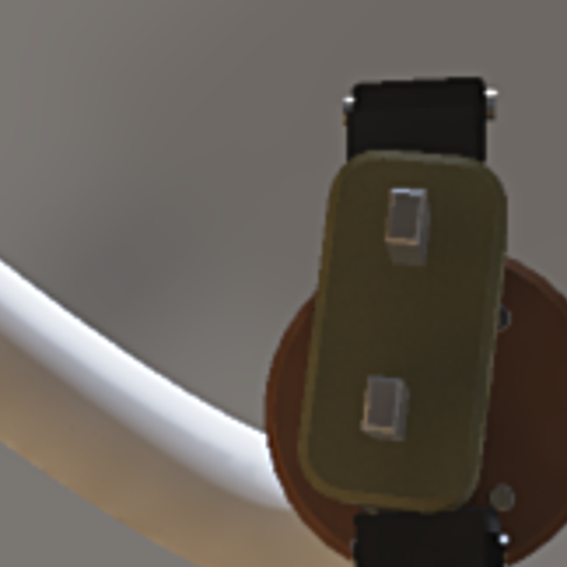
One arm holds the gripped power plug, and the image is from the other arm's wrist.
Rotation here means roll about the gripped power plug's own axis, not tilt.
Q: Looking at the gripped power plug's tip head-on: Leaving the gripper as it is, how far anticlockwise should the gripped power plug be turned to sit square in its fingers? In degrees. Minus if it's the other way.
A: 8
